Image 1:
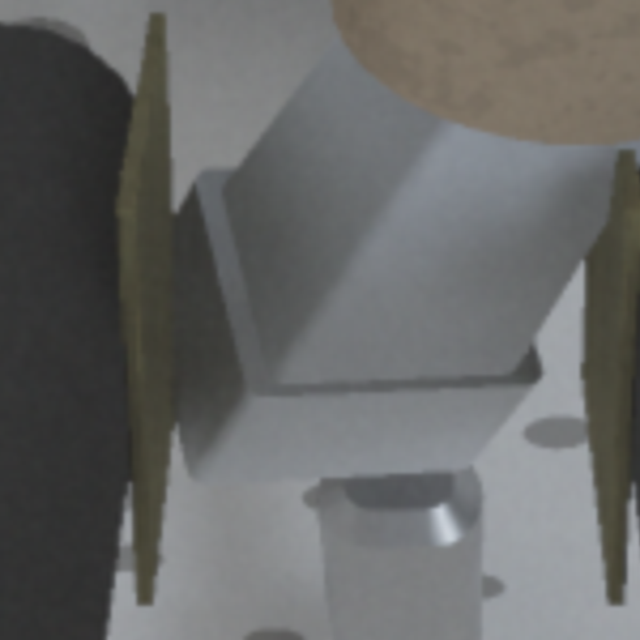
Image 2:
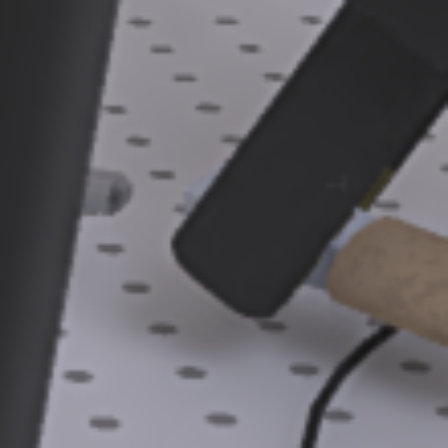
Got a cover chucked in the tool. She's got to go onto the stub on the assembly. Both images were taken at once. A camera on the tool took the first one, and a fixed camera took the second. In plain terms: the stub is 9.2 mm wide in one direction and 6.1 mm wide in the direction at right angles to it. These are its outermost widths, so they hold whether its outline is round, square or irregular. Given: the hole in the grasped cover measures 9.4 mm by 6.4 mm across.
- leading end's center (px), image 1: [306, 369]
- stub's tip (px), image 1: [399, 483]
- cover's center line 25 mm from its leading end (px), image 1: [498, 89]
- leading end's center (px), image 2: [215, 200]
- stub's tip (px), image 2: [126, 196]
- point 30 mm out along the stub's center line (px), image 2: [307, 227]
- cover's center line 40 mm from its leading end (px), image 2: [417, 280]
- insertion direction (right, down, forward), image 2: [-0.92, -0.13, 0.36]
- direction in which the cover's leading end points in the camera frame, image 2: [-0.71, -0.25, 0.66]
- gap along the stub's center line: 13.6 mm
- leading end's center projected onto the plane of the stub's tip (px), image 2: [134, 186]
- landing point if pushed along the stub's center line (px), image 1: [319, 489]

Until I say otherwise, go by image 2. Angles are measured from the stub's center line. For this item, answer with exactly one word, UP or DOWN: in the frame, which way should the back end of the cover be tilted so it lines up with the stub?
UP

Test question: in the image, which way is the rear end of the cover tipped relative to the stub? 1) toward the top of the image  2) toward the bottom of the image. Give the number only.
2

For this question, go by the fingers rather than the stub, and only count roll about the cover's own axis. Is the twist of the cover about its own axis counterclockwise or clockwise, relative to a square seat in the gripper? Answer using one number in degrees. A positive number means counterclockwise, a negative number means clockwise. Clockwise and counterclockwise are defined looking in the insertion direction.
14.6

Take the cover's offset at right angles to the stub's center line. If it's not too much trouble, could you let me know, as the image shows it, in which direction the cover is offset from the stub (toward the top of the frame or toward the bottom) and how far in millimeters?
Toward the top of the frame, 1.8 mm

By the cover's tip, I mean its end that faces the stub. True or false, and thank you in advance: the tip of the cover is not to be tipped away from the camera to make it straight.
True

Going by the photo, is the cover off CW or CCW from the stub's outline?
It's off 14.1° CCW.

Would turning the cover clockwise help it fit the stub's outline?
Yes.

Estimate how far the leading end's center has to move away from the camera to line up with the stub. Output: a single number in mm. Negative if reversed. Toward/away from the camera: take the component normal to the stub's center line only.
-4.0

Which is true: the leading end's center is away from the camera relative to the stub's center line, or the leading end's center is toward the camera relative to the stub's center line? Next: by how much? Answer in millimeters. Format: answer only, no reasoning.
away, 4.0 mm

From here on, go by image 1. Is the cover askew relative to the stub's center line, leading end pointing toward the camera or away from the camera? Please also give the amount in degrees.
toward, 1.0°
